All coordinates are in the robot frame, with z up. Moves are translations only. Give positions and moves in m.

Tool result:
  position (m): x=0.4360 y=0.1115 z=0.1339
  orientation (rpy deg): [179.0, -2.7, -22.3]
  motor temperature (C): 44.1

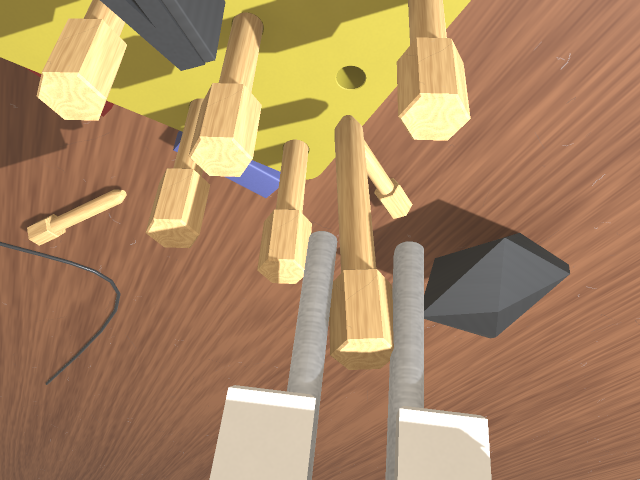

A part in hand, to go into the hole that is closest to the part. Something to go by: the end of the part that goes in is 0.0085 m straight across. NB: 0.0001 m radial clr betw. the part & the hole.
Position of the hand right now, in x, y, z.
x=0.4360 y=0.1115 z=0.1339

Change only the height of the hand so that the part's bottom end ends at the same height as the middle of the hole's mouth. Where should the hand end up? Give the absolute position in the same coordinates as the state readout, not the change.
x=0.4360 y=0.1115 z=0.1241

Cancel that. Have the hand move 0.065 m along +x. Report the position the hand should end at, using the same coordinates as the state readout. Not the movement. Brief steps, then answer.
Now at x=0.4360 y=0.1115 z=0.1339
Move by x=0.0650 y=0.0000 z=0.0000
x: 0.4360 + 0.0650 = 0.5010
y: 0.1115 + 0.0000 = 0.1115
z: 0.1339 + 0.0000 = 0.1339
Answer: x=0.5010 y=0.1115 z=0.1339
